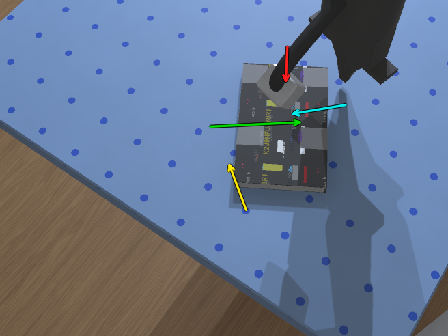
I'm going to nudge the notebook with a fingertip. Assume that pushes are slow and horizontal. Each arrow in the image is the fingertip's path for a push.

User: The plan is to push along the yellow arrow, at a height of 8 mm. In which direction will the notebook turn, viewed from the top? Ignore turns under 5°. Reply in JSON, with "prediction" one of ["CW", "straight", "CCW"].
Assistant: {"prediction": "CW"}
